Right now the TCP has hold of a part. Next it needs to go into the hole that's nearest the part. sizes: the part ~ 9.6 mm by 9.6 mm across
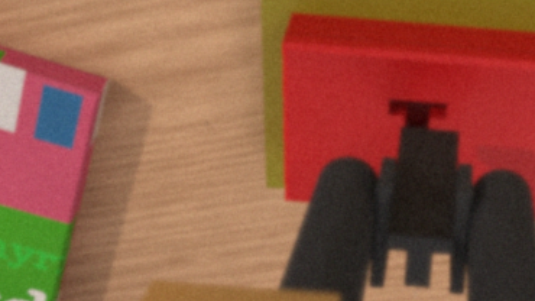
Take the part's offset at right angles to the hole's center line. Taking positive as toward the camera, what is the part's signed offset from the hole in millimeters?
+1.5 mm
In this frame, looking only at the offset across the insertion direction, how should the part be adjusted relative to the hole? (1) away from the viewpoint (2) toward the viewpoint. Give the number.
1
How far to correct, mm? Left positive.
2.5 mm
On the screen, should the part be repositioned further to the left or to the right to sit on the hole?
It should be repositioned further to the left.
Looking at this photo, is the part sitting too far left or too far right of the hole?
It's sitting too far right.
